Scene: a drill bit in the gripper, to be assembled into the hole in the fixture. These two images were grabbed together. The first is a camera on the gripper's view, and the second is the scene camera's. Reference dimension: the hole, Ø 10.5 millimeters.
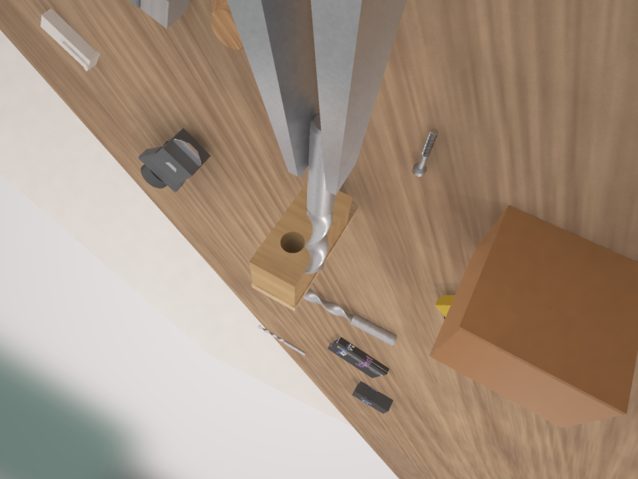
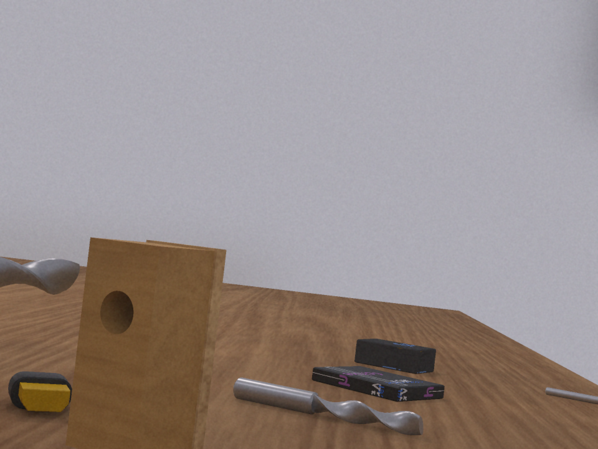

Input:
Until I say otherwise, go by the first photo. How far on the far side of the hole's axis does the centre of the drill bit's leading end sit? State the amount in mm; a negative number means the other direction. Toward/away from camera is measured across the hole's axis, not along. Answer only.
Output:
-13
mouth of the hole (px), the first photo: [292, 242]
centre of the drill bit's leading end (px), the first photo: [314, 268]
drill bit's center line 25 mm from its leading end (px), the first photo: [317, 237]
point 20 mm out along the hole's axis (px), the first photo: [292, 217]
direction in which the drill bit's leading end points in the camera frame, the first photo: [-0.05, 0.49, 0.87]
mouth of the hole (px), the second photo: [116, 312]
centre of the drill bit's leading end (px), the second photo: [69, 277]
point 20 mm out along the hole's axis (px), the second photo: [56, 312]
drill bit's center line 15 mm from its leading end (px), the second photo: [24, 275]
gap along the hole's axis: 2 mm
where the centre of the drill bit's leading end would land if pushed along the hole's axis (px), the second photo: [75, 277]
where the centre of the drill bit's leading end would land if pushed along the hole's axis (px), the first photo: [314, 270]
